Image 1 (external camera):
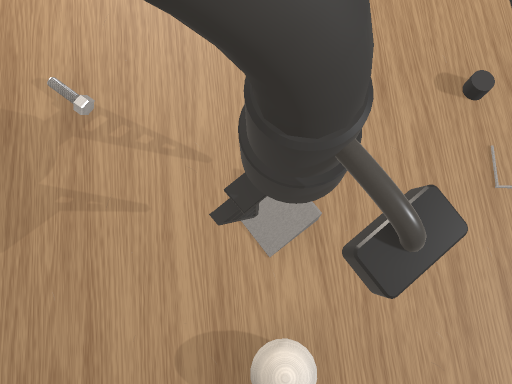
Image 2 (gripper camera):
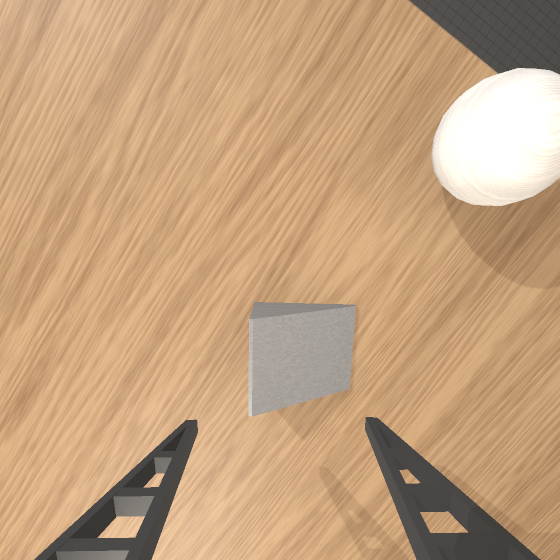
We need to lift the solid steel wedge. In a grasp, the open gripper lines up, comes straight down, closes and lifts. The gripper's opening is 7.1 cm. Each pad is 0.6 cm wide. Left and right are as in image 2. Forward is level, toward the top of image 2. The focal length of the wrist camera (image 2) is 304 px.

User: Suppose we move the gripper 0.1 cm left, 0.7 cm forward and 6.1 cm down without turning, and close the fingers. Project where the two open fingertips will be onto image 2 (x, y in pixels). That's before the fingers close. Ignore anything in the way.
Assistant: (221, 349) and (336, 348)

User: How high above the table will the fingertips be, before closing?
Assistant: 0.7 cm

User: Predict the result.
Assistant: A finger hits the solid steel wedge on the way in.

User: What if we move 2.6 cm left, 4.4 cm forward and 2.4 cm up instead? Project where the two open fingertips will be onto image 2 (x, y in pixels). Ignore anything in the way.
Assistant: (88, 355) and (311, 351)

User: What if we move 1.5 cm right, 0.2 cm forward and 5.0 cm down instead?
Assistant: (244, 365) and (366, 363)

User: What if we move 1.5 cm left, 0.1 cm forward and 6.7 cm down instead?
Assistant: (200, 354) and (312, 353)
